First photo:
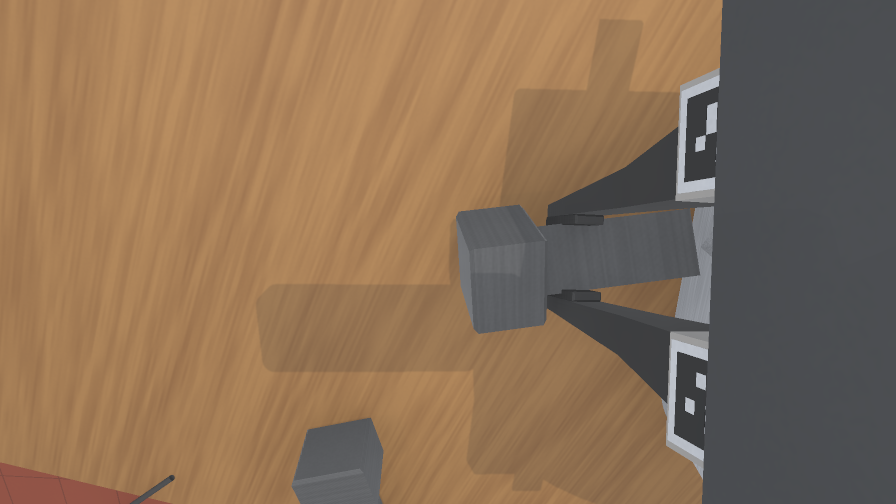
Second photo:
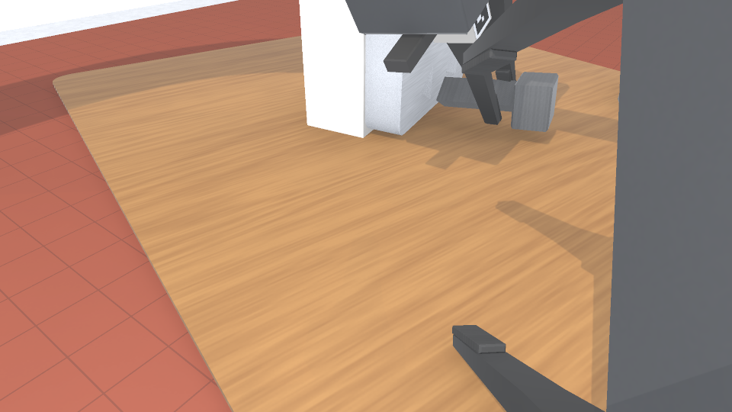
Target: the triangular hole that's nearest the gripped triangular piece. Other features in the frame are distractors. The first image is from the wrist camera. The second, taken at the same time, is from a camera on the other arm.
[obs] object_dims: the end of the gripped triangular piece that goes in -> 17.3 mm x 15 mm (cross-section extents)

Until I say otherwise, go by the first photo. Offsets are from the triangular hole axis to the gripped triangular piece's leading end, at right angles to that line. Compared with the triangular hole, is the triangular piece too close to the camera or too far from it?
Too far
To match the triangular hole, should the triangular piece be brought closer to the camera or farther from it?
Closer
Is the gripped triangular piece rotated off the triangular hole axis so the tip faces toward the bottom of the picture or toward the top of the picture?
up
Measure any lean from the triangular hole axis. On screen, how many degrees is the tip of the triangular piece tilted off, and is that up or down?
4°, up
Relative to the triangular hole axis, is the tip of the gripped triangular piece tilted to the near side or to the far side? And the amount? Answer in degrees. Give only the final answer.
4° to the far side
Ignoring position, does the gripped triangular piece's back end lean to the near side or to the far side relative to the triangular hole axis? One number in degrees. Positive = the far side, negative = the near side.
-4
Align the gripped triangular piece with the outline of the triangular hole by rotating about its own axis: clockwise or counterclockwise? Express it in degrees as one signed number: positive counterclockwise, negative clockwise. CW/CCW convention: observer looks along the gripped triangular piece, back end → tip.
0
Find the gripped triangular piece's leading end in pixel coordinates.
(684, 243)
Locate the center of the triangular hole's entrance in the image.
(722, 243)
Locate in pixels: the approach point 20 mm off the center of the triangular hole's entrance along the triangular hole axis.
(645, 247)
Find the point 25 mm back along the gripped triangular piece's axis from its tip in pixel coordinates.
(593, 254)
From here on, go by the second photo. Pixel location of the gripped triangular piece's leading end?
(441, 94)
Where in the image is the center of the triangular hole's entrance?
(428, 86)
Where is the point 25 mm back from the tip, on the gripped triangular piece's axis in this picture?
(486, 97)
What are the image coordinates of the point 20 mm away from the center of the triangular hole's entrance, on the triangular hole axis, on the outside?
(462, 92)
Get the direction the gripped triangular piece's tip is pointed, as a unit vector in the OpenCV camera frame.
[-0.90, -0.16, 0.41]
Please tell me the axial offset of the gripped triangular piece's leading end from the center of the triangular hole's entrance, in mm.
8
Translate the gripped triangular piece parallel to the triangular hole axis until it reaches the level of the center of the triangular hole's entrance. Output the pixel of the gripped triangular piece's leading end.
(428, 92)
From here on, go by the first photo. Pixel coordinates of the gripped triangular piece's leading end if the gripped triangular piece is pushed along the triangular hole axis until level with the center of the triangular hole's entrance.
(714, 241)
